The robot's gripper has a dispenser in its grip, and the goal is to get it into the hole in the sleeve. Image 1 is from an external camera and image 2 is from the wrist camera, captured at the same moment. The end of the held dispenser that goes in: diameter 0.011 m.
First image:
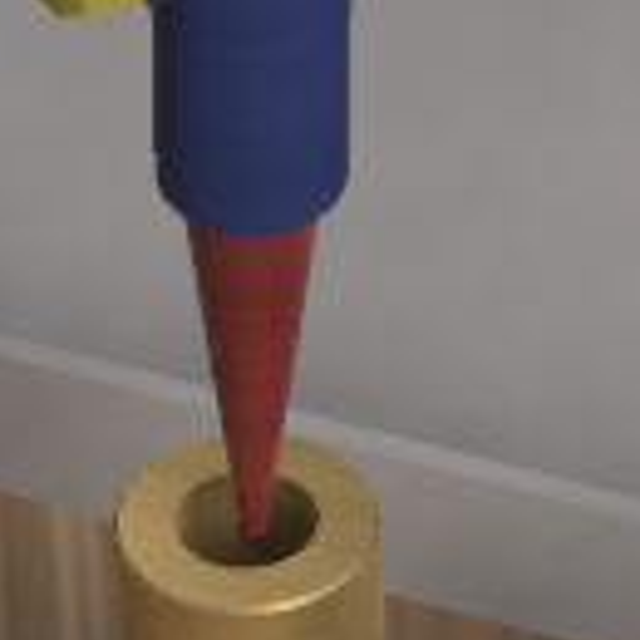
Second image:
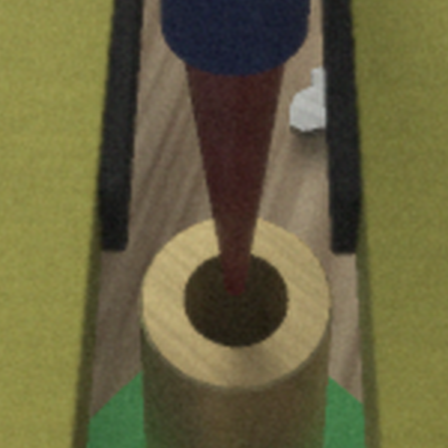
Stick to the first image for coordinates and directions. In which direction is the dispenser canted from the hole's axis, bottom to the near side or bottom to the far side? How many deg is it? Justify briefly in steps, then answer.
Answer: Bottom at x=253, y=526
50 mm back along its center line: x=251, y=53
If it were straight, that would be at x=225, y=20
The difference has a component of 32.6 px to the near side
At about 8.57 px/mm, that's 32.6 / 8.57 = 3.8 mm
Its top leans asin(3.8 / 50) = 4° that way, so its bottom points to the far side
Answer: far side, 4 degrees
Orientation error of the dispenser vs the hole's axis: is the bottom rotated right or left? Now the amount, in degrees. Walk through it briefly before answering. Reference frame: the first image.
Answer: Bottom at x=253, y=526
50 mm back along its center line: x=251, y=53
If it were straight, that would be at x=225, y=20
The difference has a component of 24.0 px right
At about 13.72 px/mm, that's 24.0 / 13.72 = 1.7 mm
Its top leans asin(1.7 / 50) = 2° that way, so its bottom points left
Answer: left, 2 degrees
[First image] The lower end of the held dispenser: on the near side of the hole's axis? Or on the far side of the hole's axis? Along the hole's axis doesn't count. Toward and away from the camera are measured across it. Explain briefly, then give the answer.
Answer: The first image: bottom at x=253, y=526, hole at x=246, y=519
The second image: bottom at x=235, y=286, hole at x=236, y=298
Let g be the gap along the axis, d the offset away from the first image's camera, and s the offset to the right in the first image
s ≈ 0.5 mm
In the first image it looks -0.6 mm out along the axis: 0.74 g + 0.67 d = -0.6
In the second image it looks 1.2 mm out along the axis: 0.55 g - 0.79 d + 0.26 s = 1.2
Solving: g = 0.3 mm, d = -1.2 mm
Answer: near side
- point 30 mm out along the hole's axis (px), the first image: x=229, y=224
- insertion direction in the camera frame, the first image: [0.03, 0.71, 0.71]
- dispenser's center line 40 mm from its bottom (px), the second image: x=235, y=9
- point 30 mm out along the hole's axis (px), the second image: x=238, y=116
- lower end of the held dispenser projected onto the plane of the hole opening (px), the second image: x=235, y=288
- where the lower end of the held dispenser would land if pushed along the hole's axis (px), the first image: x=253, y=528
